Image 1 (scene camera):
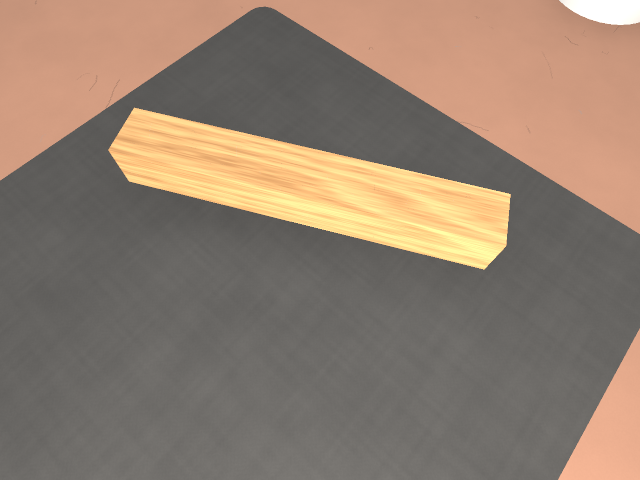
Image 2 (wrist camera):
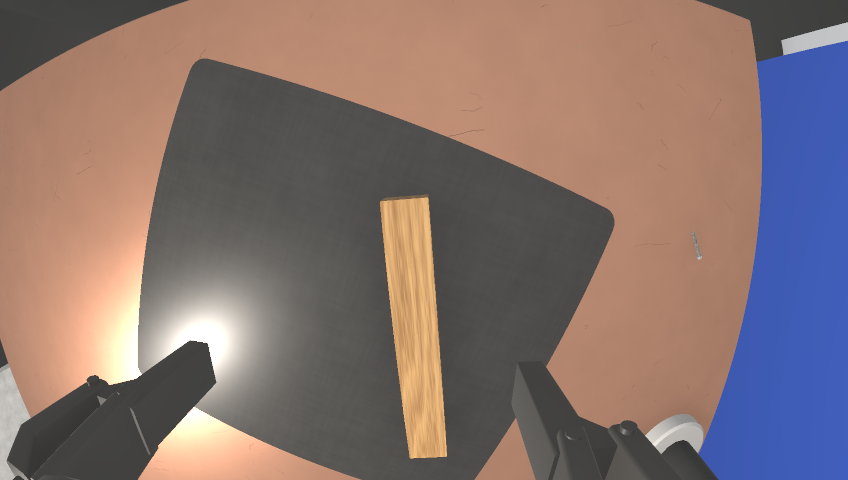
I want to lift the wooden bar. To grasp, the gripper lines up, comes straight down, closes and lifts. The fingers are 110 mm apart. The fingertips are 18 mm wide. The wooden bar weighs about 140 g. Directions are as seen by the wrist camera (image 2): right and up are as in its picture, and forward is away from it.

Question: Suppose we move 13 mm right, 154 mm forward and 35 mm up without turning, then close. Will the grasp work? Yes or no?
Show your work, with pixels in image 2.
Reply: Open fingertips: (334, 254) and (483, 258)
Their height above the table: 18 mm
Way in: clear.
The fingers overlap it by 13 mm from their tips.
Width at the pads: 34 mm
Once gripped, the pads press on it about 5° from head-on.
Weight: about 140 g
Center of mass: (418, 340), 69 mm horizontally from the middle of where it's gripped
The pads can hold that.
Answer: Yes

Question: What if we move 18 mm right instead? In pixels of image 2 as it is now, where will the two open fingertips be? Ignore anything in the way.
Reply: (252, 368) and (562, 380)

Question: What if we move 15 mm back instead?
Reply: (190, 376) and (525, 402)

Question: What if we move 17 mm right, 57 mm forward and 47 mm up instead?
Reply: (296, 238) and (524, 243)

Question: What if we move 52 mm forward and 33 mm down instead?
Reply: (270, 394) and (486, 407)

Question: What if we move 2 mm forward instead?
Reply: (214, 362) and (512, 381)

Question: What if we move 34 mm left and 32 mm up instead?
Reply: (139, 276) and (411, 293)

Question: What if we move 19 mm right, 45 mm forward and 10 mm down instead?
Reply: (297, 359) and (530, 366)

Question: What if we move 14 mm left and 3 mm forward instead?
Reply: (188, 357) and (473, 382)
